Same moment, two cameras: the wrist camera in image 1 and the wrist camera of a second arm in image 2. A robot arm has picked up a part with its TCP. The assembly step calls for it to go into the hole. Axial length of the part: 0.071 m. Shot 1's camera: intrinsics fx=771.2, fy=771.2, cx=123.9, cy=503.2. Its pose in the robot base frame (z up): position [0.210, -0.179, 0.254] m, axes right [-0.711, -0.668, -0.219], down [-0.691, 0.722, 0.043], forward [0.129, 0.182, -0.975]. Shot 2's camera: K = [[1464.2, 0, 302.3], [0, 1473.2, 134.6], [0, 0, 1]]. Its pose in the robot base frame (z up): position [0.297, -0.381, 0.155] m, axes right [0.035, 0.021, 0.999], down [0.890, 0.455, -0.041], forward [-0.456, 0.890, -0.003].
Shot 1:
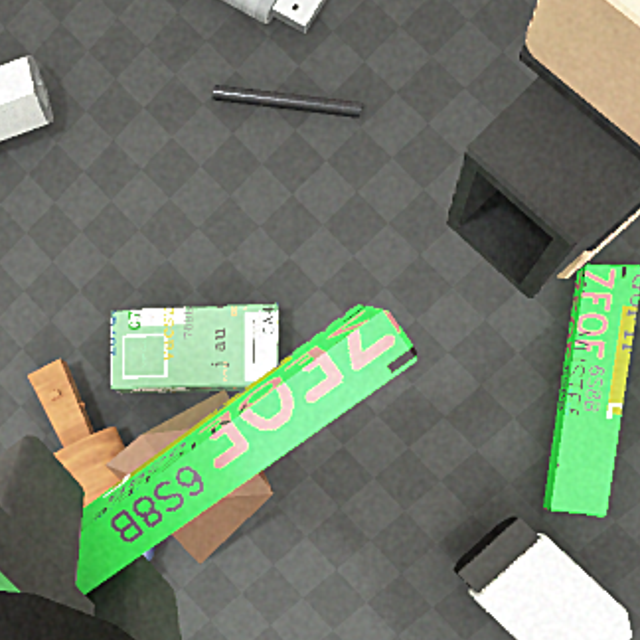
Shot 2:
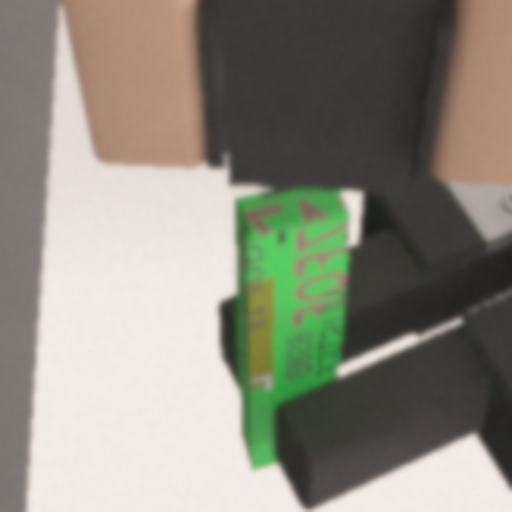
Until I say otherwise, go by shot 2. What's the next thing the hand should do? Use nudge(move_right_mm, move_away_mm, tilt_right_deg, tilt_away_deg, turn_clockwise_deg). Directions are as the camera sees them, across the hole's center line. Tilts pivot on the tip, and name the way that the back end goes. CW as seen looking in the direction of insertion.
nudge(3.4, 1.1, 0, 8, -20)
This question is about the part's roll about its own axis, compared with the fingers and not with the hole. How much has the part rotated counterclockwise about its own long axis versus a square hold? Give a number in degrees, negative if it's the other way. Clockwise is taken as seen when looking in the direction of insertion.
9
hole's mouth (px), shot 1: [500, 232]
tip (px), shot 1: [389, 327]
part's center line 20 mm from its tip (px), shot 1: [256, 424]
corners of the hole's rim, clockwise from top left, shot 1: [476, 170], [553, 238], [519, 285], [457, 228]
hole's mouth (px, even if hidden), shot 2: [320, 140]
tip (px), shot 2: [292, 203]
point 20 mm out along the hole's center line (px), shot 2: [316, 213]
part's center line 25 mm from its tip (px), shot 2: [289, 301]
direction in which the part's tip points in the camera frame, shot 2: [0.02, -0.62, -0.78]
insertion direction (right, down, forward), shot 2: [0.02, -0.51, -0.86]
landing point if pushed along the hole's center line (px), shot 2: [293, 147]
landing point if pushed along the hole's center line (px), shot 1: [488, 235]
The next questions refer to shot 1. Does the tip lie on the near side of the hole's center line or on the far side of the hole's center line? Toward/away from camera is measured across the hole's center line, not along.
far side
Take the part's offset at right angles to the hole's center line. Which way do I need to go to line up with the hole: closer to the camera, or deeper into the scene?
Closer to the camera.
